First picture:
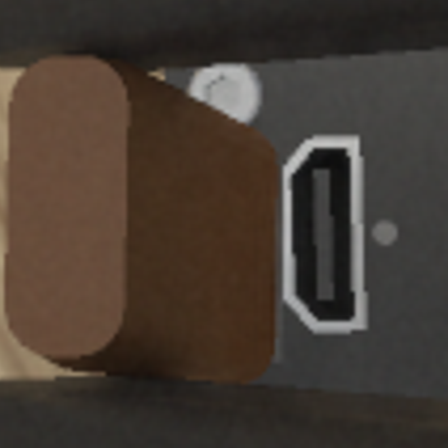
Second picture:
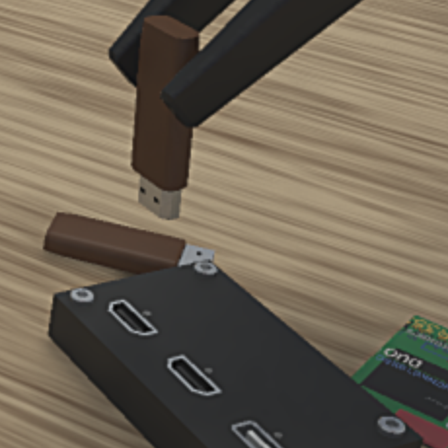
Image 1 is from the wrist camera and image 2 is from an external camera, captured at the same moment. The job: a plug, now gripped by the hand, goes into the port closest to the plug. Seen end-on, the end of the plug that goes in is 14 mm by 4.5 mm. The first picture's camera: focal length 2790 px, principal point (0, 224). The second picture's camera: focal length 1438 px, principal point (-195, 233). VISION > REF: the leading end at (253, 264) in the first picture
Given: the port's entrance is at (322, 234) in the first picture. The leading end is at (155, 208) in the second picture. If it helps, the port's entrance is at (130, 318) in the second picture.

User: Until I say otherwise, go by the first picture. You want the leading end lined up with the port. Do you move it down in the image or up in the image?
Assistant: Up
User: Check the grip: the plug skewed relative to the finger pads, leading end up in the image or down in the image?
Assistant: Down
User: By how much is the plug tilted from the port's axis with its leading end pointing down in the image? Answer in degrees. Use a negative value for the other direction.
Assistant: 4
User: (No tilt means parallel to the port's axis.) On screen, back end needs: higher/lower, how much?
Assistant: Lower, 4°
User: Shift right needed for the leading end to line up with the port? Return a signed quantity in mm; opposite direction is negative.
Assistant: -0.1
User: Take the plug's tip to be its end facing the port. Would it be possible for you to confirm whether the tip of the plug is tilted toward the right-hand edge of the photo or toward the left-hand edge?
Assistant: It is tilted toward the right-hand edge.
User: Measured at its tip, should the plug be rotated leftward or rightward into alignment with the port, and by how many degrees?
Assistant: Leftward, 3°
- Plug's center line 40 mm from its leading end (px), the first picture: (107, 219)
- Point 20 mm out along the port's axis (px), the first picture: (284, 234)
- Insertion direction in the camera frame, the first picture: [0.26, 0.00, 0.97]
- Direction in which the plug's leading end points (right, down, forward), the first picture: [0.30, 0.08, 0.95]
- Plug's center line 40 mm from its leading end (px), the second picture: (168, 61)
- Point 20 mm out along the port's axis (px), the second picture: (141, 255)
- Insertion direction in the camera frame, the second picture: [-0.03, 0.85, 0.52]
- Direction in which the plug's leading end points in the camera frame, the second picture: [0.04, 0.88, 0.47]
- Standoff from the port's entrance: 35.3 mm
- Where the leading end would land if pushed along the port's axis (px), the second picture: (135, 322)
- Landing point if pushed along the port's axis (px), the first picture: (323, 259)
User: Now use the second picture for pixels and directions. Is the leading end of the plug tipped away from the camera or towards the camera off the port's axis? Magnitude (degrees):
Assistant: Towards, 2°
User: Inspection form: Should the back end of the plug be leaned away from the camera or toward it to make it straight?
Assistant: The back end should be leaned 2° toward the camera.
